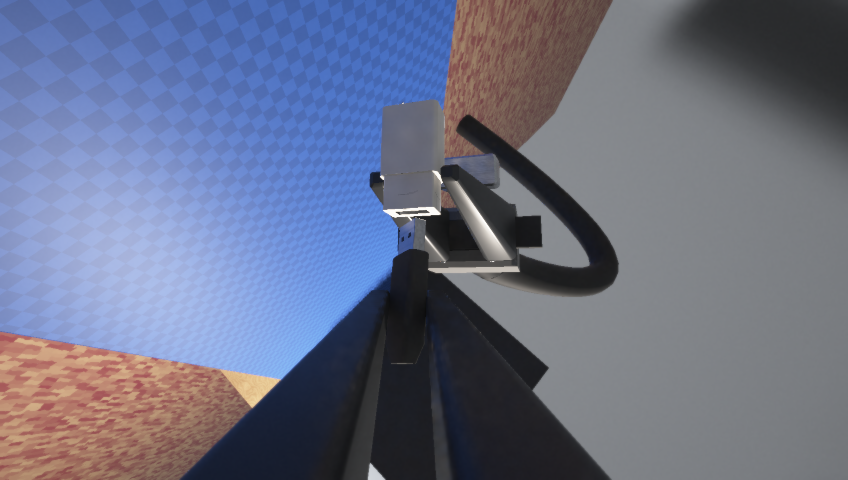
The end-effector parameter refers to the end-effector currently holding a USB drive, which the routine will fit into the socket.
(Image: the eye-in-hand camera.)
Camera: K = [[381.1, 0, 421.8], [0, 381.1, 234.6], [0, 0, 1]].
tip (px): (412, 223)
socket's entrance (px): (412, 212)
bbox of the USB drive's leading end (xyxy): [399, 217, 426, 230]
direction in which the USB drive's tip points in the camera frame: [0.06, -0.93, 0.35]
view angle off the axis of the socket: 76°
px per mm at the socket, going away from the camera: 0.7
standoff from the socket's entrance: 5 mm
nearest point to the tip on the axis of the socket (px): (412, 226)
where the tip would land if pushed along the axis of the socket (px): (412, 209)
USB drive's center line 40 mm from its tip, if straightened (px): (410, 337)

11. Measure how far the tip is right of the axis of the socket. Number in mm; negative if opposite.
0

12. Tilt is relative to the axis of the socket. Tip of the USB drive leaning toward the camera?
No

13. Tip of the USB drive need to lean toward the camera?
Yes

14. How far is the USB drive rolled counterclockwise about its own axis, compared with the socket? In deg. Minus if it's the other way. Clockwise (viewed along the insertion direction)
44

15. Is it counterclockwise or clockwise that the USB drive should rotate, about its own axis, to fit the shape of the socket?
clockwise

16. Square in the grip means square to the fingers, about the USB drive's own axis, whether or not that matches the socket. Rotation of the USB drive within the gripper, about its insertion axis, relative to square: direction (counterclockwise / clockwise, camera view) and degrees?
clockwise, 28°

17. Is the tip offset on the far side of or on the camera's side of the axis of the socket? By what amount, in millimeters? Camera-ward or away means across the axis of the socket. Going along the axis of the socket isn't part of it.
camera's side, 4 mm
